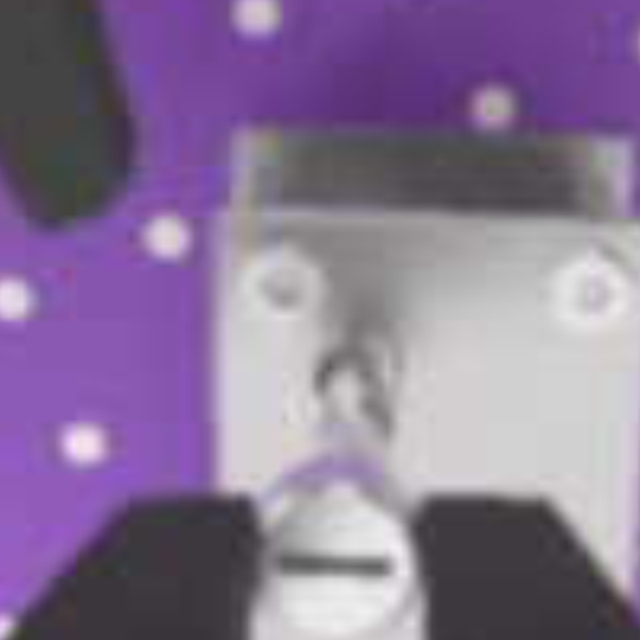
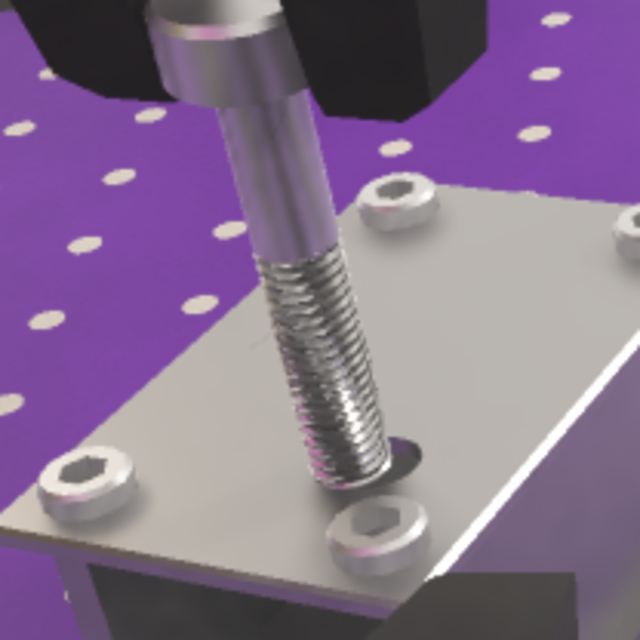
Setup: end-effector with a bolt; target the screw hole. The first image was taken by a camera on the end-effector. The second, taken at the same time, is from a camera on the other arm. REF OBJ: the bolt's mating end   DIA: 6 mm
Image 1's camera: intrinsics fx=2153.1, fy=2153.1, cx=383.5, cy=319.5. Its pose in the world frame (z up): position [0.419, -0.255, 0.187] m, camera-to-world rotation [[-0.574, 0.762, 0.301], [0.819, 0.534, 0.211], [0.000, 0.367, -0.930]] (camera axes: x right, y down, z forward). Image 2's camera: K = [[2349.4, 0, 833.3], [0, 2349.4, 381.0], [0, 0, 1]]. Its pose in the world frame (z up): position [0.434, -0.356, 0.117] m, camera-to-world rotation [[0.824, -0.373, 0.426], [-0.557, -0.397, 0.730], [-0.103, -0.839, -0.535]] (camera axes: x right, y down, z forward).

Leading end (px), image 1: [369, 368]
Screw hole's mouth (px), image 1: [352, 380]
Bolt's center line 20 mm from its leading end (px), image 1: [352, 461]
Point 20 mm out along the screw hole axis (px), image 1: [348, 487]
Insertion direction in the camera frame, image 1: [0.00, -0.37, 0.93]
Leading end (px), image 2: [352, 465]
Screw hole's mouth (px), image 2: [378, 462]
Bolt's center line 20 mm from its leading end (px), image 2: [294, 231]
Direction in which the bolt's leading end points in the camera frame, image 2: [0.07, 0.80, 0.59]
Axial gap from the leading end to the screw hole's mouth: 0.3 mm
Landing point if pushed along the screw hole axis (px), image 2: [353, 469]
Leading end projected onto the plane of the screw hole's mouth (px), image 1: [369, 366]
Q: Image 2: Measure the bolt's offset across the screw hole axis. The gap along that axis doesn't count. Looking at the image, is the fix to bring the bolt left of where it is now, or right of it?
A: The fix is to bring it right.
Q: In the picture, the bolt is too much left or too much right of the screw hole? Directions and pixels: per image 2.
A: Too much left
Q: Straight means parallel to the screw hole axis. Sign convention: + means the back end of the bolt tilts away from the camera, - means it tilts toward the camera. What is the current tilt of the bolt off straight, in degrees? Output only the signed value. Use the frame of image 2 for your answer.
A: -4
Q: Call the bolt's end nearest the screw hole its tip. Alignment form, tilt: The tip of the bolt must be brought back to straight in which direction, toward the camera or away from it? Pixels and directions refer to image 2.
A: The tip must be brought back 4° toward the camera.
